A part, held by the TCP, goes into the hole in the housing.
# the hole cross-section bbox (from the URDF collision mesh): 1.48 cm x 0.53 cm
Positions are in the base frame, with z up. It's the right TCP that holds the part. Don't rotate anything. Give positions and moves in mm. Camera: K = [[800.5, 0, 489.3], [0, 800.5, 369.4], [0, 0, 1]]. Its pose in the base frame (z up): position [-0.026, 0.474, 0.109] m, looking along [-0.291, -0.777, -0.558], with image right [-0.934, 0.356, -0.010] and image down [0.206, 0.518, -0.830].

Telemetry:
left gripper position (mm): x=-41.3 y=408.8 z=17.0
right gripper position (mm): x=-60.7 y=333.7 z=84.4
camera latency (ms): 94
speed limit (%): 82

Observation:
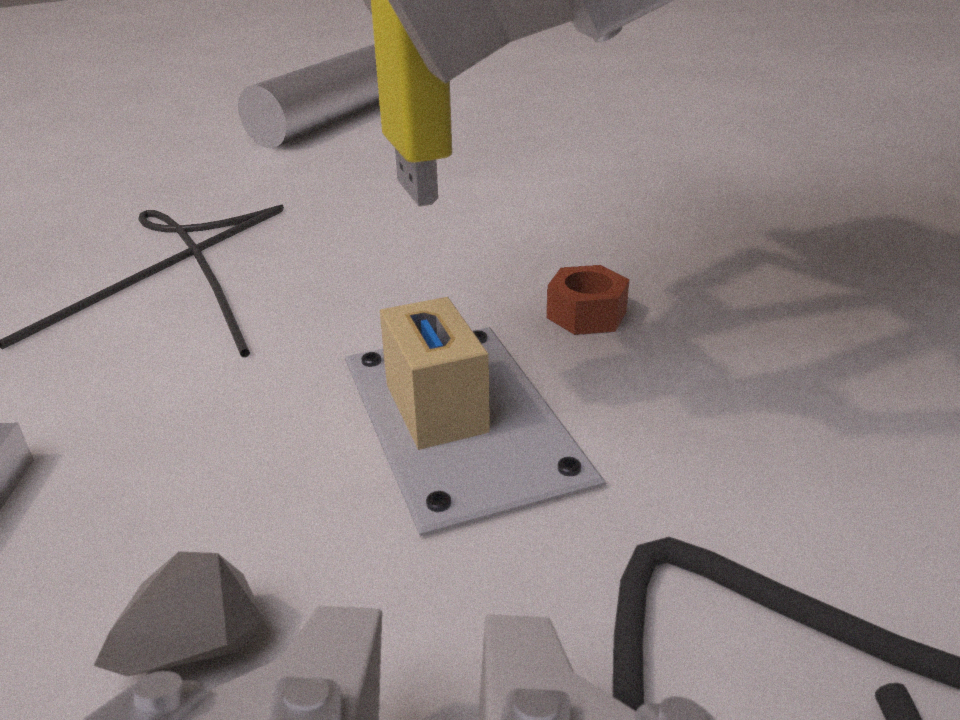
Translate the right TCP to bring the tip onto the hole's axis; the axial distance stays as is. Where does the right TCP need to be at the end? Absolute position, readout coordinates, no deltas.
x=-61.3 y=334.4 z=84.4

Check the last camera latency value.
94 ms
